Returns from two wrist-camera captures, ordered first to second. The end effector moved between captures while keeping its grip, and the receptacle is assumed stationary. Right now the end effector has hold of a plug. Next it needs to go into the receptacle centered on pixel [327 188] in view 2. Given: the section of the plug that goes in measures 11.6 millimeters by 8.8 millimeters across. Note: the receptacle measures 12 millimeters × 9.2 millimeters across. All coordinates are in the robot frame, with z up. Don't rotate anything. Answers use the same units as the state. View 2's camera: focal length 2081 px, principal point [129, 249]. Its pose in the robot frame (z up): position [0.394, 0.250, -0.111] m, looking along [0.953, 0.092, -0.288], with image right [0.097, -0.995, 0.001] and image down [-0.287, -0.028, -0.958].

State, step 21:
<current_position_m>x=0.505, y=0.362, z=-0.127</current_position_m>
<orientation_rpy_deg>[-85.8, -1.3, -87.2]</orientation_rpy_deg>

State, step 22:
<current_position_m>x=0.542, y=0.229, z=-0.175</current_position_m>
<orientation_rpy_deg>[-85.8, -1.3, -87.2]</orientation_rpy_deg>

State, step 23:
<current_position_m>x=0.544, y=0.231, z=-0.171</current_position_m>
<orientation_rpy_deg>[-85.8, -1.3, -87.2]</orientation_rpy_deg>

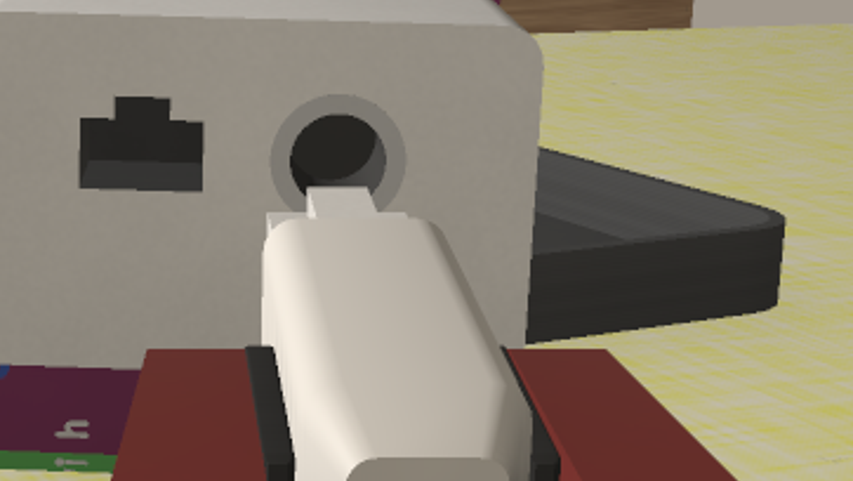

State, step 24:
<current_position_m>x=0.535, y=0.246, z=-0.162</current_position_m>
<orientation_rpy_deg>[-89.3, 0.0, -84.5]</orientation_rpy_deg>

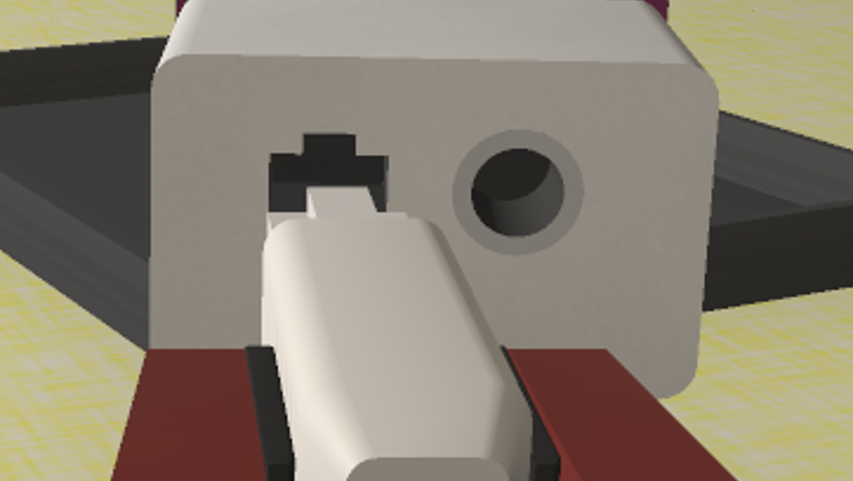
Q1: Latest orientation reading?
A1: [-89.3, 0.0, -84.5]
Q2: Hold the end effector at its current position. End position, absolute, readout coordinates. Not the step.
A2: x=0.535, y=0.246, z=-0.162
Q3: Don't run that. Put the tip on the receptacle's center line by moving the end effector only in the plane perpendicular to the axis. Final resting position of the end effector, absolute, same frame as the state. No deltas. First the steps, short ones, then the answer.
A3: Now at x=0.535, y=0.246, z=-0.162
Move by x=0.000, y=0.001, z=-0.004
x: 0.535 + 0.000 = 0.535
y: 0.246 + 0.001 = 0.247
z: -0.162 - 0.004 = -0.166
Answer: x=0.535, y=0.247, z=-0.166
